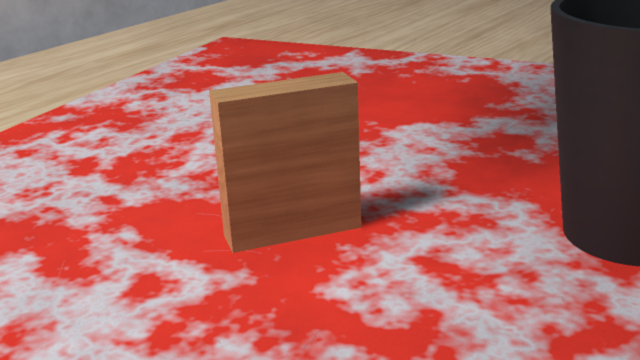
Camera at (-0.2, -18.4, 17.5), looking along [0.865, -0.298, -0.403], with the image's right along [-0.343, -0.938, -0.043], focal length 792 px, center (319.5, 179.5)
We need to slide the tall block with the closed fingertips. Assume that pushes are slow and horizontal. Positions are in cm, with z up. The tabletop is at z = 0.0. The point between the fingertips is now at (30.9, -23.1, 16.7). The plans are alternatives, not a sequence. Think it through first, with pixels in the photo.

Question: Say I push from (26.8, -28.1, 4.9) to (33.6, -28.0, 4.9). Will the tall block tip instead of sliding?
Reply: Center of mass: (288, 161)
Path: (330, 178) to (276, 126)
The push is 4.9 cm up, and the edge of the base is 0.9 cm past the center of mass.
Tipping takes table friction over about 0.2, and most tables have more.
Answer: Yes.

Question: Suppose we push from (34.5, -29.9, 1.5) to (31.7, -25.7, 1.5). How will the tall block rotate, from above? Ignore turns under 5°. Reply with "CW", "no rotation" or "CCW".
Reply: Center of mass: (288, 161)
Path: (311, 178) to (246, 216)
Looking along the push, its line passes 0.9 cm right of the center of mass.
Pushing on the right turns it counterclockwise.
Answer: CCW

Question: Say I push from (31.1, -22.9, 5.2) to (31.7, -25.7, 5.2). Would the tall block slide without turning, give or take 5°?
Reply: Center of mass: (288, 161)
Path: (178, 157) to (238, 142)
The line of the push goes through the center of mass.
That leaves almost no lever to turn it.
Answer: Yes

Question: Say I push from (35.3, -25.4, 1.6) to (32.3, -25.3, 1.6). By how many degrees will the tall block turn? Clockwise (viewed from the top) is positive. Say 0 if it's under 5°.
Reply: Center of mass: (288, 161)
Path: (220, 186) to (233, 211)
Looking along the push, its line passes 2.7 cm right of the center of mass.
Pushing on the right turns it counterclockwise.
Answer: -15
